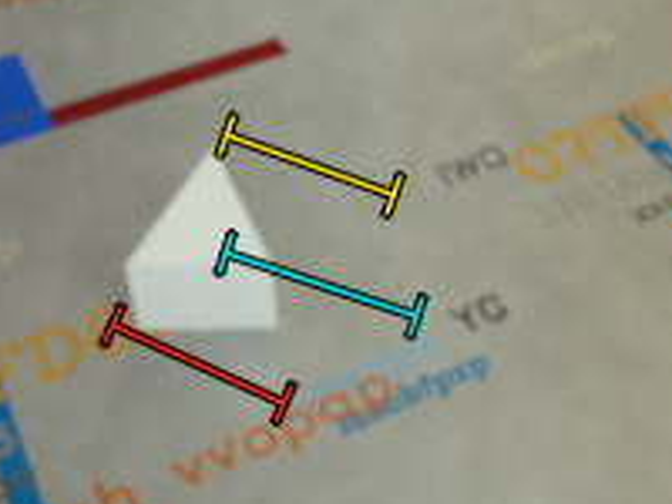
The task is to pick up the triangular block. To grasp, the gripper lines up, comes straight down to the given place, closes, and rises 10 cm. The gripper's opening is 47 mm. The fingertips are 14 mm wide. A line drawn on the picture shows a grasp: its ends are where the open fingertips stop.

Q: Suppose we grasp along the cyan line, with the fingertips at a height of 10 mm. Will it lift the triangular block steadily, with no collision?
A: No
